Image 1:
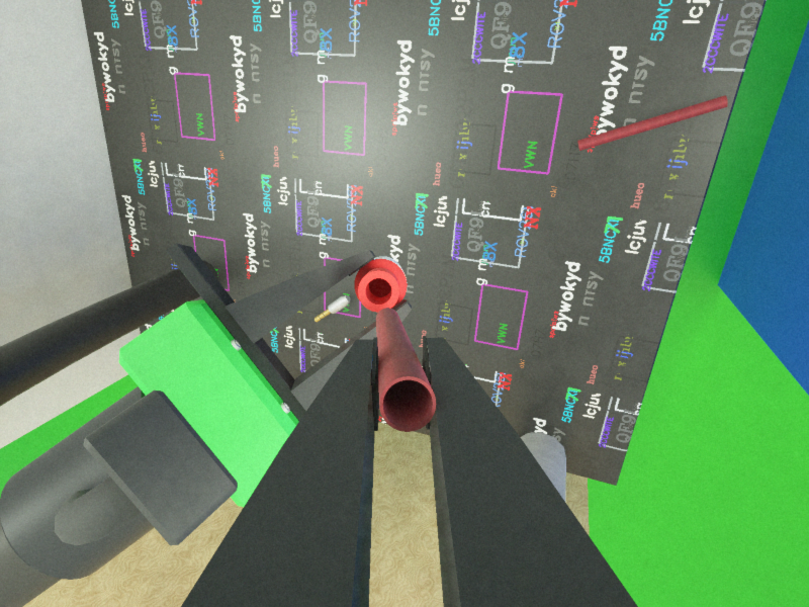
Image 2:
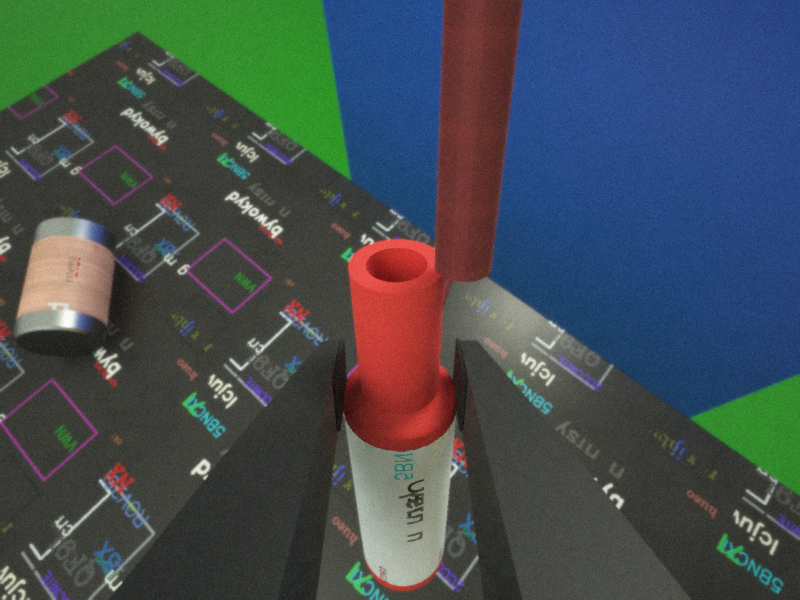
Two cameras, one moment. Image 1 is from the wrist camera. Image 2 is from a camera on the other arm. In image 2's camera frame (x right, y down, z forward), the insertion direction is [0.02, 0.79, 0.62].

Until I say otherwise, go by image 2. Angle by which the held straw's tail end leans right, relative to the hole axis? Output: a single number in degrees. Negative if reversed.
0.0
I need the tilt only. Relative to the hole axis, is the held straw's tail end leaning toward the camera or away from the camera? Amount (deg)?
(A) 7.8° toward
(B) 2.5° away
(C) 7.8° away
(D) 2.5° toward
B
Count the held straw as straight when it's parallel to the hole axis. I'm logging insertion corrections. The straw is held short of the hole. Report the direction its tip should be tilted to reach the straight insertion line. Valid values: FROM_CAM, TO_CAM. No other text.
FROM_CAM
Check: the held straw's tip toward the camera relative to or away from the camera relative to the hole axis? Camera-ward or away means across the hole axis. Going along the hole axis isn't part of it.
toward
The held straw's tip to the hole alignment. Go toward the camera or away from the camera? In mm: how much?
away, 2.9 mm
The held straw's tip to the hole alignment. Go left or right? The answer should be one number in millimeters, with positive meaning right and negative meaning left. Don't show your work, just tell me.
-11.4
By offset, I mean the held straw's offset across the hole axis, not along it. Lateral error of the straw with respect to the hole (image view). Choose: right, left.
Right
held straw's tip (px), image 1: (387, 319)
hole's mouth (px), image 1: (378, 291)
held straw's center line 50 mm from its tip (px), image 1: (392, 339)
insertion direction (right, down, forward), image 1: [-0.03, -0.11, 0.99]
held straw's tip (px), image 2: (462, 266)
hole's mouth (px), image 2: (396, 264)
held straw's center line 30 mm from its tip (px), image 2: (477, 70)
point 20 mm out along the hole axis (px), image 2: (393, 153)
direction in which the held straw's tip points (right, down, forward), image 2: [0.01, 0.81, 0.58]
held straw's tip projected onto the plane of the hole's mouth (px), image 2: (462, 275)
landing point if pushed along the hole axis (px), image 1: (387, 318)
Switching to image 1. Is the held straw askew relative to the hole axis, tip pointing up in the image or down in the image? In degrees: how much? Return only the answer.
down, 1.3°
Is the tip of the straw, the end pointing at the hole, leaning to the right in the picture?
No
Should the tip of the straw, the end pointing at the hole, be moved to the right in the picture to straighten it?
Yes
